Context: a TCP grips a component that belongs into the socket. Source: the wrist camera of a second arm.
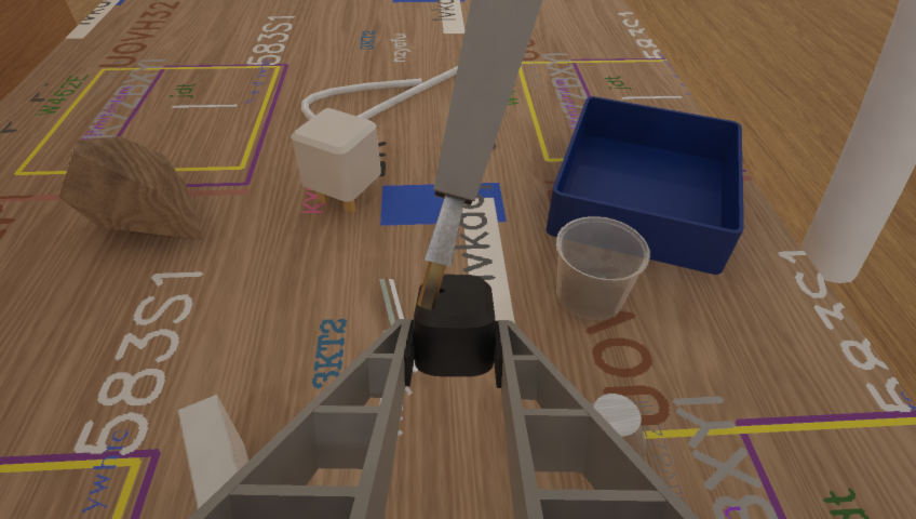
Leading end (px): [425, 307]
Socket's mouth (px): [438, 290]
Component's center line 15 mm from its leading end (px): [443, 240]
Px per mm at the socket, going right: 3.6
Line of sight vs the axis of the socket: 68.0°
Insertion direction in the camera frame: [-0.01, 0.95, 0.32]
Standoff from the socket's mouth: 8.6 mm
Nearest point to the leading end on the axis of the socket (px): [437, 261]
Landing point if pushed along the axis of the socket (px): [426, 342]
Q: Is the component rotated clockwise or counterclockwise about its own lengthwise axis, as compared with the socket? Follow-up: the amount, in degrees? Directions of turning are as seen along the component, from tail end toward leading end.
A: Unclear from this view: probably between 9.0° clockwise and 20.0° counterclockwise. I'd look again from closer, or from another side.
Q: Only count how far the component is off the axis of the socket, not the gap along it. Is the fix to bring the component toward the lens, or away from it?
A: Away from the lens, 31.0 mm.
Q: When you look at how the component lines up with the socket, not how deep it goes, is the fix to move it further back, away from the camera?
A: Yes
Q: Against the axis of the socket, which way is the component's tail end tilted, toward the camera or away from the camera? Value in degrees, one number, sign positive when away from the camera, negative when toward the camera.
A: +16.0
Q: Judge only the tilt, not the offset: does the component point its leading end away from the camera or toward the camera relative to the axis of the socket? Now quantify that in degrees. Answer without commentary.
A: 16.0° toward
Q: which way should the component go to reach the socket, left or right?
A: right
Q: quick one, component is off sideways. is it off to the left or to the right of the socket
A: to the left
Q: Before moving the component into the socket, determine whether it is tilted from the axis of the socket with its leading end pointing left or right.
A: Left
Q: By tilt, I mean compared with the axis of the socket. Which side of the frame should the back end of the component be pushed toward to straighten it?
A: Left
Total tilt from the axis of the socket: 22.0°
